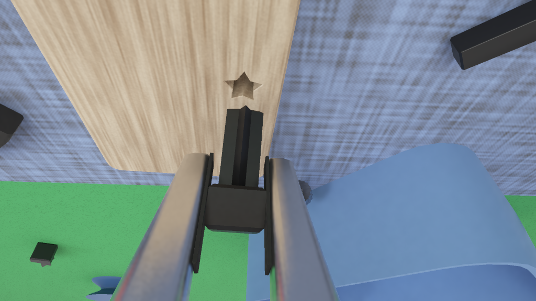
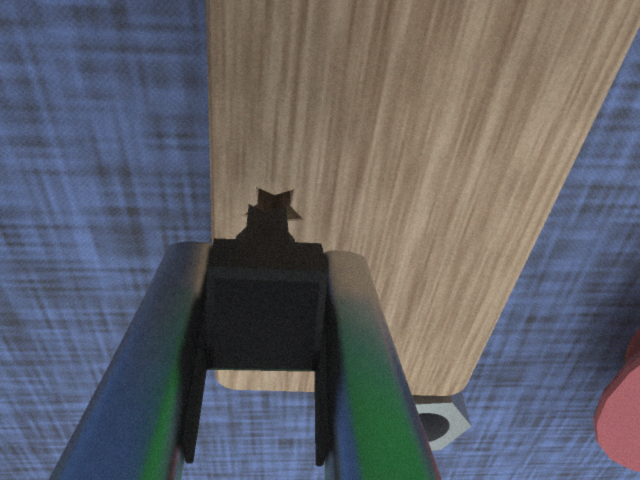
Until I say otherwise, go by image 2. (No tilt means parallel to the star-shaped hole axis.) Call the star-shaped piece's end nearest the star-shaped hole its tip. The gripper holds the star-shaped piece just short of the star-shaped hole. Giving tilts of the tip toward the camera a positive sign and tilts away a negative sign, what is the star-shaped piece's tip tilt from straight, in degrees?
-18.5°

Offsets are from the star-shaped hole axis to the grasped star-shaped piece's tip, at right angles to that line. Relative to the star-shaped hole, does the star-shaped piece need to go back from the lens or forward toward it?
Back from the lens, 1.9 mm.

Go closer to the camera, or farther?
Farther.

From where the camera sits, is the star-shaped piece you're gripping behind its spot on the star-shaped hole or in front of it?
In front

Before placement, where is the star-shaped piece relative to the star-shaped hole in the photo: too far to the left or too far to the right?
It's too far to the left.

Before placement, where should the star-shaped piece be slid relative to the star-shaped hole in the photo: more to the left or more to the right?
It should be slid more to the right.
